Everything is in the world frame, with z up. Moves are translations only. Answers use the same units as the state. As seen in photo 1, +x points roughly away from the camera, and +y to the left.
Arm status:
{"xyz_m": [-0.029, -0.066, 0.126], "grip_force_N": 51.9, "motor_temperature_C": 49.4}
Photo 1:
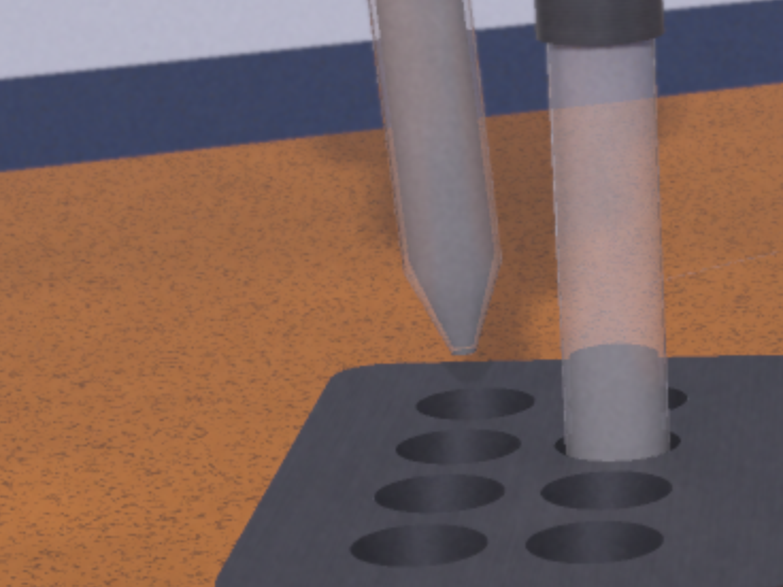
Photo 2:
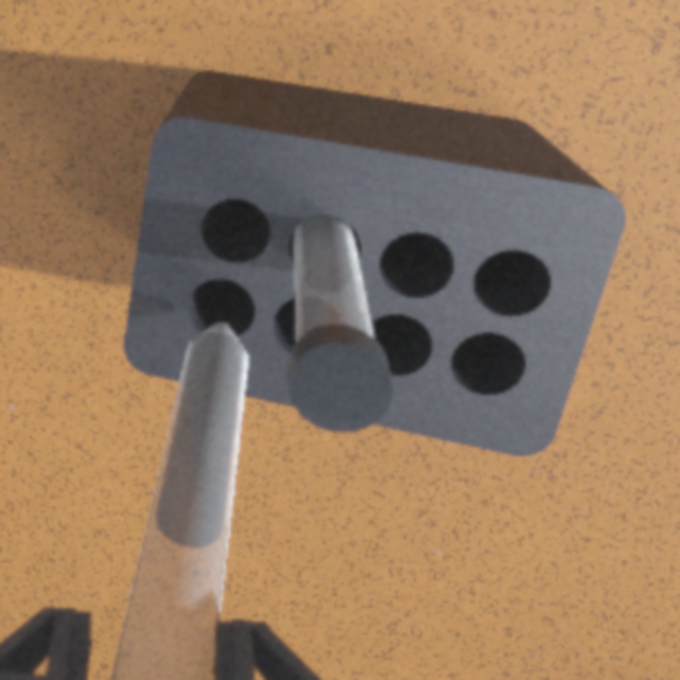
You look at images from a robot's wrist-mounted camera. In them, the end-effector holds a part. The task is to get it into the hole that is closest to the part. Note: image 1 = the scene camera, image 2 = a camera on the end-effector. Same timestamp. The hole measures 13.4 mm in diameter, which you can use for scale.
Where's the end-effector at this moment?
[-0.029, -0.066, 0.126]
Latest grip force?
51.9 N
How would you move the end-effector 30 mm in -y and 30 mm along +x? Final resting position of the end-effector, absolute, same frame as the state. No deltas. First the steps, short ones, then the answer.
Now at [-0.029, -0.066, 0.126]
Move by [0.030, -0.030, 0.000]
x: -0.029 + 0.030 = 0.001
y: -0.066 - 0.030 = -0.096
z: 0.126 + 0.000 = 0.126
=> [0.001, -0.096, 0.126]
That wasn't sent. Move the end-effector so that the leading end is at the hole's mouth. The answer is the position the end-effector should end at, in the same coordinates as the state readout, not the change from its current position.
[-0.028, -0.067, 0.120]
